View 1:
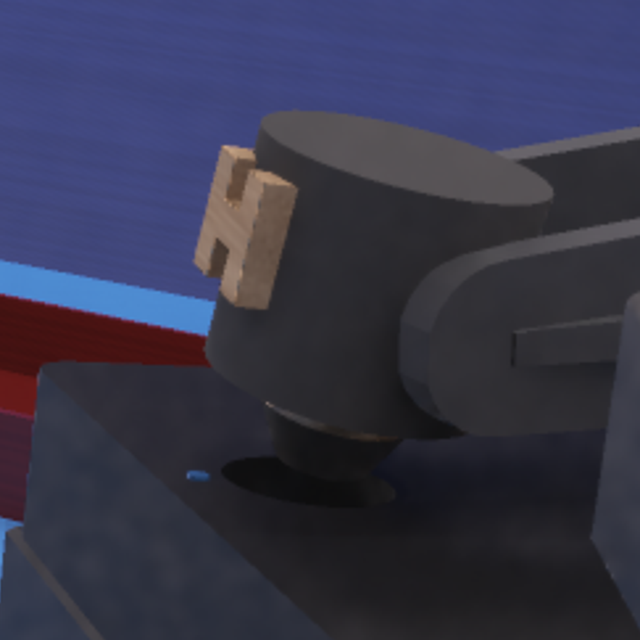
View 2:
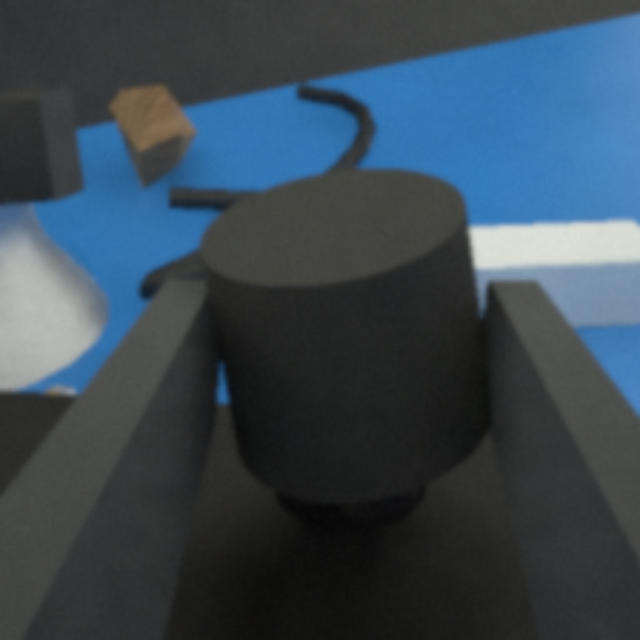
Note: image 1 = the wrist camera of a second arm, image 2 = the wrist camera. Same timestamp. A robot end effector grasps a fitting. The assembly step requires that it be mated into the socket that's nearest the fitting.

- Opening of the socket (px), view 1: [308, 481]
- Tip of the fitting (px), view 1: [320, 461]
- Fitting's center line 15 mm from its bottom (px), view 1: [362, 311]
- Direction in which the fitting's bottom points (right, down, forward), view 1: [-0.20, 0.90, 0.38]
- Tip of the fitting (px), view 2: [376, 489]
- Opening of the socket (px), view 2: [349, 483]
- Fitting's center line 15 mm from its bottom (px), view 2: [355, 357]
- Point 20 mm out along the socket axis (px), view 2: [350, 304]
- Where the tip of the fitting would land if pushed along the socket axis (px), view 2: [376, 498]
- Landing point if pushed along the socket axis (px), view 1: [319, 472]
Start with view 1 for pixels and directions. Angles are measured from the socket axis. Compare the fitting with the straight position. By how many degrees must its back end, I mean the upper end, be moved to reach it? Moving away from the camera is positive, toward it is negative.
+6°
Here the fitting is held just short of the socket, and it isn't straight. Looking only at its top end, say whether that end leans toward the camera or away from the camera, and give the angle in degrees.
Toward the camera, 6°
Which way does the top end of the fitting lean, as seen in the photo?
Right
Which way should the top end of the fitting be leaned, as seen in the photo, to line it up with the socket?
Left
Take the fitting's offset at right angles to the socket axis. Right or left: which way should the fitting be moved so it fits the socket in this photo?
left
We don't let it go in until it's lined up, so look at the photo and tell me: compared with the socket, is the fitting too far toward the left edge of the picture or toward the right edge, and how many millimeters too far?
Toward the right edge, 1 mm
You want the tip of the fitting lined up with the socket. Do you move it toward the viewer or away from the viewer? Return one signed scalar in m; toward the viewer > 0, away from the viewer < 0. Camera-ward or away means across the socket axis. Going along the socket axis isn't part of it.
0.004
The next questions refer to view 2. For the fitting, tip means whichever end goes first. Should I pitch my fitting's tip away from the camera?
No.
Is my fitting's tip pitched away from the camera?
Yes.
